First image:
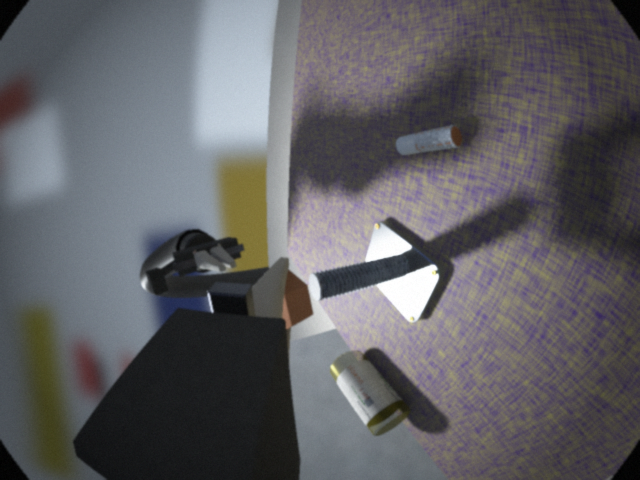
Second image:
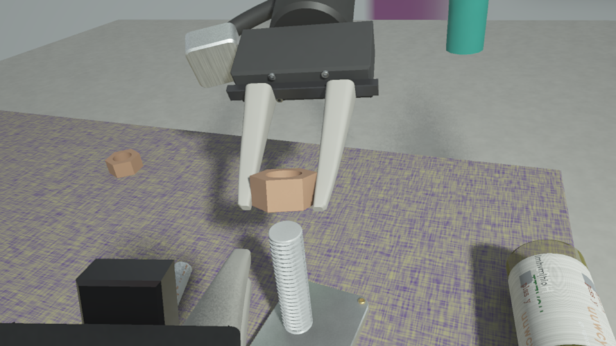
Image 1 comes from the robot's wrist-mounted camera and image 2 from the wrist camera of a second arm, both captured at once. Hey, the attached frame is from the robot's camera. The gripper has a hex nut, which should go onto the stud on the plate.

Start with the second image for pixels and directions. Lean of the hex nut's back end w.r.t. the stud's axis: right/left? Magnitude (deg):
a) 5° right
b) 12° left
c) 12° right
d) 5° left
a

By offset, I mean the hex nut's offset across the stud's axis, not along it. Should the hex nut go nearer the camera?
Yes

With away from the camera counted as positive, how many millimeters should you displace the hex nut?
-3.6 mm

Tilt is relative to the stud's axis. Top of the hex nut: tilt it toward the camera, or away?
Toward

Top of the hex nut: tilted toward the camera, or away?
Away
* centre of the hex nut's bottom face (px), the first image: (294, 296)
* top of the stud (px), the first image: (314, 287)
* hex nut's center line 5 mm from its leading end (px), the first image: (287, 299)
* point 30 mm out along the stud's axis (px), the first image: (270, 296)
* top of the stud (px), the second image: (285, 230)
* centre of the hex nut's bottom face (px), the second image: (285, 204)
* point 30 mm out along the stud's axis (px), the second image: (278, 186)
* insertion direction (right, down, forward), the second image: [0.08, 0.85, 0.52]
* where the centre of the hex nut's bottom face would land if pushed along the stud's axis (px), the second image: (288, 226)
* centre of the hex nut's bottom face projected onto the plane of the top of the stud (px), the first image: (317, 291)

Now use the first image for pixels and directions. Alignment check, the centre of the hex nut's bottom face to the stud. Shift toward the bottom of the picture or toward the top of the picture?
up

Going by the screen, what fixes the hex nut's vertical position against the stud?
Bring it higher
